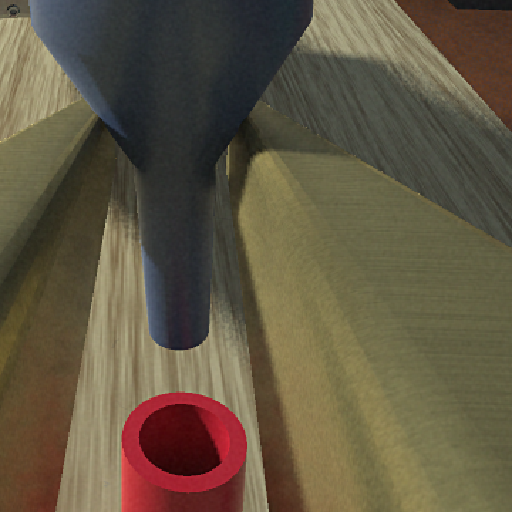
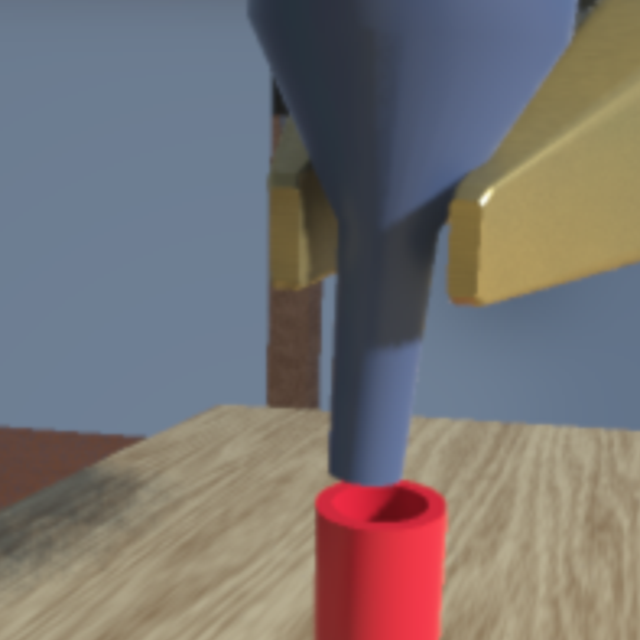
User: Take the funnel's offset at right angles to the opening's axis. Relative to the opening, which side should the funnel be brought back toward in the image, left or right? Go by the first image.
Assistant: Right
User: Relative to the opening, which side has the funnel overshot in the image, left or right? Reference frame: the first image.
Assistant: Left
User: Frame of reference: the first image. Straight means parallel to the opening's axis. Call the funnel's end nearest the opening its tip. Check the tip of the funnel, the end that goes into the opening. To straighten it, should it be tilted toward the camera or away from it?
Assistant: Toward the camera
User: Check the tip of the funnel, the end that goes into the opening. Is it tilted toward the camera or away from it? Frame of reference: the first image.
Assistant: Away from it
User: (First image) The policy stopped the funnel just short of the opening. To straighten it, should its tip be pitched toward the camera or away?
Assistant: Its tip should be pitched toward the camera.
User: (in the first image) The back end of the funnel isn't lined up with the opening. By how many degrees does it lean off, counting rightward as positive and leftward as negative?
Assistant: -2.5°
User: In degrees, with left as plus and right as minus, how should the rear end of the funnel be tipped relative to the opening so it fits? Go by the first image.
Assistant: -2.5°
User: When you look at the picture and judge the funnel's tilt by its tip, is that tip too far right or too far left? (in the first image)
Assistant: The tip is too far right.
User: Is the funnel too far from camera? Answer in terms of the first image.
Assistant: Yes
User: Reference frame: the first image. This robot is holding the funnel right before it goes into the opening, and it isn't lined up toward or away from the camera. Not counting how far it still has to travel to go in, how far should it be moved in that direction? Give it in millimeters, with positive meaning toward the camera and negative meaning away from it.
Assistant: +12.7 mm
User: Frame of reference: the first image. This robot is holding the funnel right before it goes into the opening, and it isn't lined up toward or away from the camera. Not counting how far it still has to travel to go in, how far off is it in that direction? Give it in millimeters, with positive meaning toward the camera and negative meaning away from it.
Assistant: -12.7 mm
